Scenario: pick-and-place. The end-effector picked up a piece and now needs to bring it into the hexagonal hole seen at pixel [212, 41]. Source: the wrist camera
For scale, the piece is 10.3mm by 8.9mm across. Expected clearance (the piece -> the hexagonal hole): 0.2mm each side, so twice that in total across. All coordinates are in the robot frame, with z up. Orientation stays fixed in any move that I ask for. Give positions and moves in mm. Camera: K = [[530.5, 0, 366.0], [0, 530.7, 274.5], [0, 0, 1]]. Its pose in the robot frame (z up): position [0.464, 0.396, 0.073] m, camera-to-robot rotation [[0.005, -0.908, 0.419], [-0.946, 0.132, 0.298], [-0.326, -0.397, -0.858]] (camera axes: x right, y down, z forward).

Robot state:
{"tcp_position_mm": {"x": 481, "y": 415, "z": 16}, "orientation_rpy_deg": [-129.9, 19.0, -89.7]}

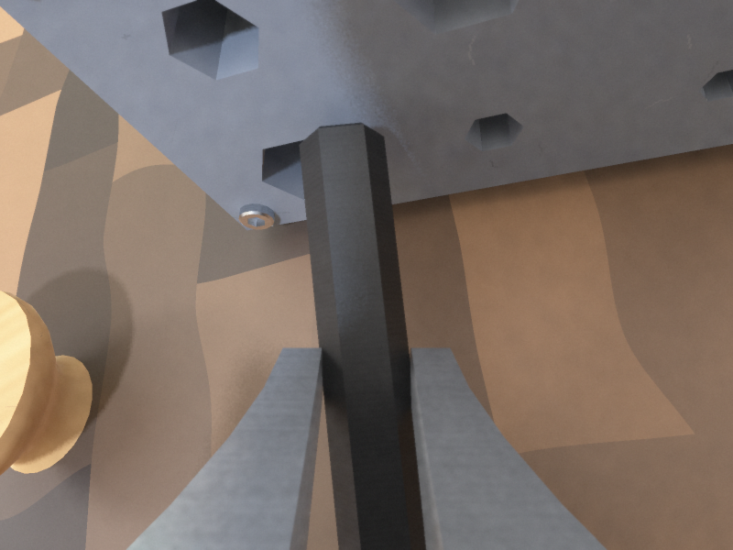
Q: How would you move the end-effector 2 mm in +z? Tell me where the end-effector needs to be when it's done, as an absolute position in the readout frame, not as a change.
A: {"x": 481, "y": 415, "z": 18}

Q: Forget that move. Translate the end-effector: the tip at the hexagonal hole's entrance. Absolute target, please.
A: {"x": 484, "y": 424, "z": 31}
